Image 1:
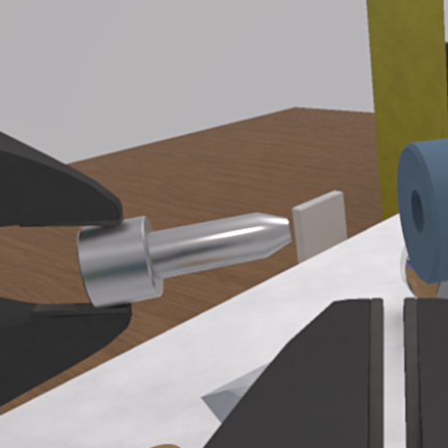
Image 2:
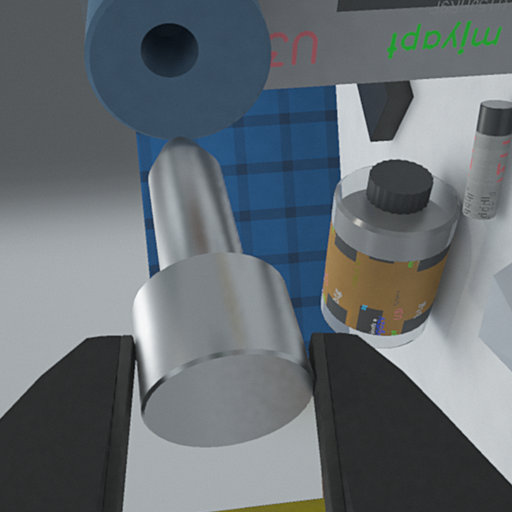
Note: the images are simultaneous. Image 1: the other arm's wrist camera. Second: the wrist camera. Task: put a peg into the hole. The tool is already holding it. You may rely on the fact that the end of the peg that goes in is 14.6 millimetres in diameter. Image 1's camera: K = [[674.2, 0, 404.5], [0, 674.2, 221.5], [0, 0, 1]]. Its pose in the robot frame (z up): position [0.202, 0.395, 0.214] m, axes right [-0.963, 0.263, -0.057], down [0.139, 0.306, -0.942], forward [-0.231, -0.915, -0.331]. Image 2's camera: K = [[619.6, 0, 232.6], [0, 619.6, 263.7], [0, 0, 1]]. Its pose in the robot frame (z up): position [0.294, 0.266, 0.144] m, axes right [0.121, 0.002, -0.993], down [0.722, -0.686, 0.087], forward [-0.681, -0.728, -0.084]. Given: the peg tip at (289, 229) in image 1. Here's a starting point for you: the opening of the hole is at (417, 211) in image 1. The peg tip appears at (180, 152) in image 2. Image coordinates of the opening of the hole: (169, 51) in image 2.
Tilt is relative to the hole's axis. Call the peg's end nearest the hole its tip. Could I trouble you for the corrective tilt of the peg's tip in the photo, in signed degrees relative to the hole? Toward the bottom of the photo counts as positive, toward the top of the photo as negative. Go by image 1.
+3°
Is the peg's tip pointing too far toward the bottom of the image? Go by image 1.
No
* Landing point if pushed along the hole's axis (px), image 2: (169, 51)
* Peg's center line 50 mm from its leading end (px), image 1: (126, 261)
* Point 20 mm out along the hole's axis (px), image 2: (174, 92)
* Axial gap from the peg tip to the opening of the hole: 43 mm
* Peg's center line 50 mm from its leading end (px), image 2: (218, 345)
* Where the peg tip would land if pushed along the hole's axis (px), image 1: (417, 211)
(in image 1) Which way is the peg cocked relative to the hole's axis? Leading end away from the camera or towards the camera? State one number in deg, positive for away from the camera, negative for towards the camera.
-1
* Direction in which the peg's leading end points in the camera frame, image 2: [-0.18, -0.72, 0.68]
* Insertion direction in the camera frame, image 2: [-0.12, -0.72, 0.68]
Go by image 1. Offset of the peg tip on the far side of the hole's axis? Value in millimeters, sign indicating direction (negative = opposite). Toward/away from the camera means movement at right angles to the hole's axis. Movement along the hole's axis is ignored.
0
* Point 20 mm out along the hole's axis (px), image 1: (359, 219)
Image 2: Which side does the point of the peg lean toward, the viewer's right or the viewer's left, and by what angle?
The viewer's left, 3°
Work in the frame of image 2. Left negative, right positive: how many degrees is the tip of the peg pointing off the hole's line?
-3°
